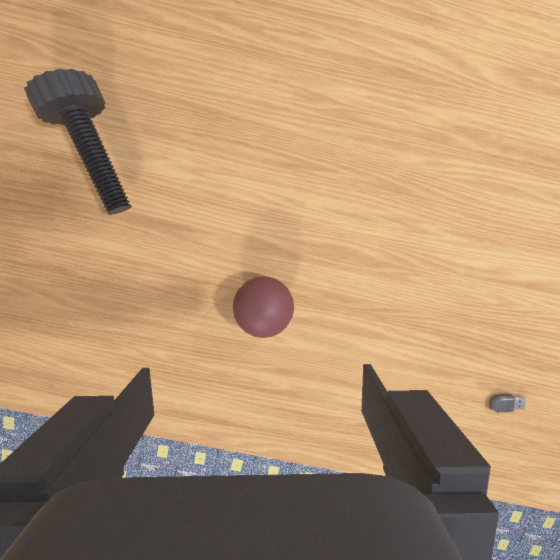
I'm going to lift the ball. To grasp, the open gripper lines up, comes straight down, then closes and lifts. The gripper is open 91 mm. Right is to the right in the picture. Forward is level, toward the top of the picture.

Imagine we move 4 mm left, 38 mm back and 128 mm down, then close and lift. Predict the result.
It slips out as the fingers close.
